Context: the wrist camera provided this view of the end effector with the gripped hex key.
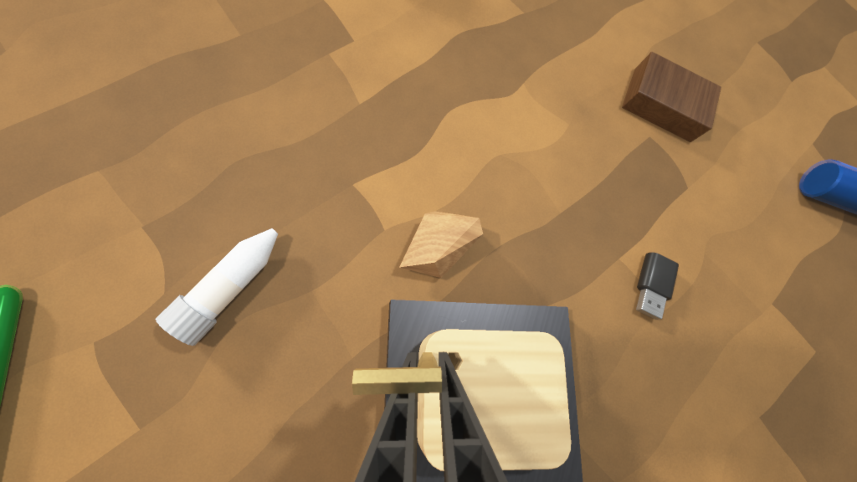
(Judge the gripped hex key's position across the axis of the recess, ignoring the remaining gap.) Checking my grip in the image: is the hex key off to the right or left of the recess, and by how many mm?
Left, 11 mm

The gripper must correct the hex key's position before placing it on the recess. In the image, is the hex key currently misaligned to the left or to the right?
To the left

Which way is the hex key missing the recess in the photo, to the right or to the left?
It's missing it to the left.

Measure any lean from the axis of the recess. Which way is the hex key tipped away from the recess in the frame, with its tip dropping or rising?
rising

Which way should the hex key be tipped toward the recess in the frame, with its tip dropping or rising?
dropping

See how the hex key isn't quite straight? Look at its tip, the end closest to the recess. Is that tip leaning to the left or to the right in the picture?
Right

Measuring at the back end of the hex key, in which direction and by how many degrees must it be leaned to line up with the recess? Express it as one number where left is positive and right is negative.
-9°
